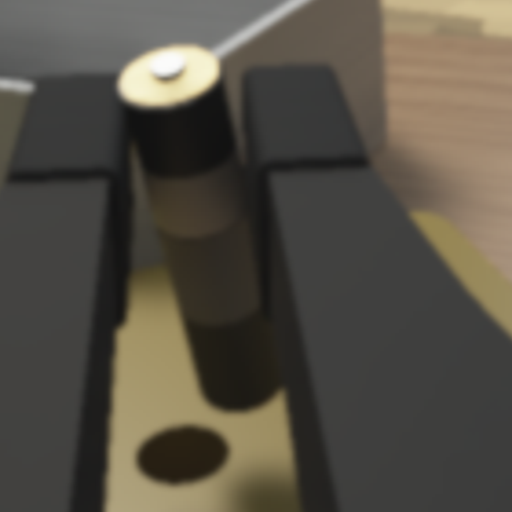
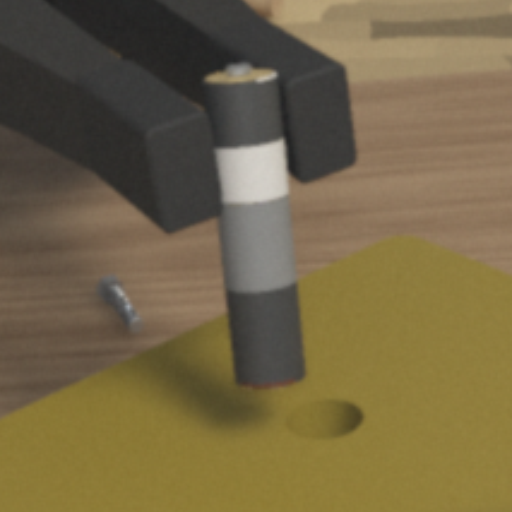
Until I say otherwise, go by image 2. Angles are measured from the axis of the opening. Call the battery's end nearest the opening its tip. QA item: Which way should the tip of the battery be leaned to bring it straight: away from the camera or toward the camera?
The tip should be leaned 13° away from the camera.
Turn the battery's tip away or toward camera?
away
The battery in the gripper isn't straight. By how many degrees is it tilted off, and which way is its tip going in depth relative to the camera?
13°, tip toward the camera
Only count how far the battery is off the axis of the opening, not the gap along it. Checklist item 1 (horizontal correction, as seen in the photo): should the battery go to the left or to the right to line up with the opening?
Right
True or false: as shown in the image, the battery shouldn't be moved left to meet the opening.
True
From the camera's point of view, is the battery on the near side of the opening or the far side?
The near side.
